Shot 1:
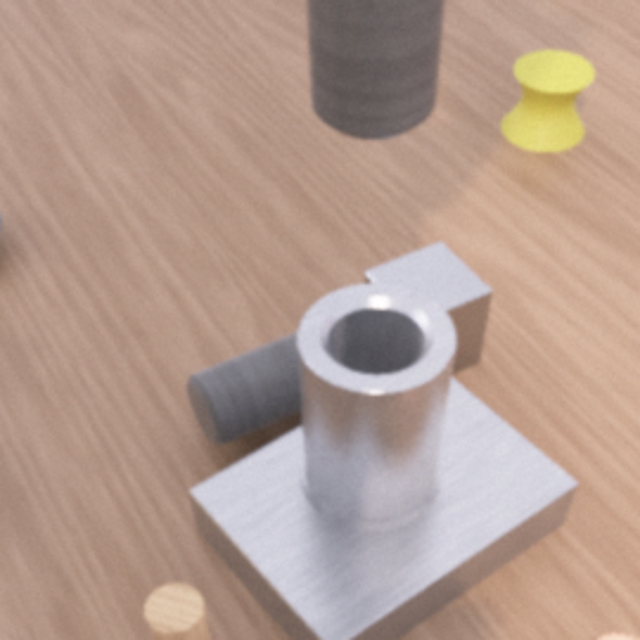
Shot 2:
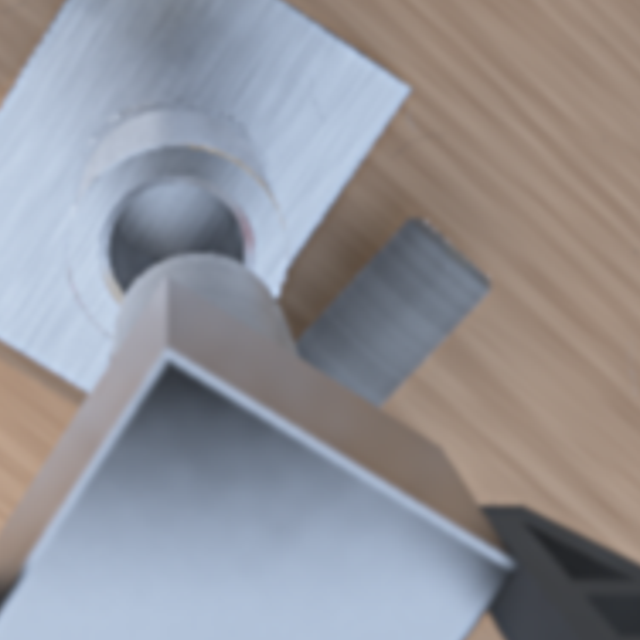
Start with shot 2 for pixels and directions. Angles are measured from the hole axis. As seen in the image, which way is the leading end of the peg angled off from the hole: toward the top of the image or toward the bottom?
bottom

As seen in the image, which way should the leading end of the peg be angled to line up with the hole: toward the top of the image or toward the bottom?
top

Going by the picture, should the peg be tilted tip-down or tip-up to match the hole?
tip-up

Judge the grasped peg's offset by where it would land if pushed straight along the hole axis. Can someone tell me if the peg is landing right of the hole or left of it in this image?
It's landing right of it.

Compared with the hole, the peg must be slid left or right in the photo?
Left
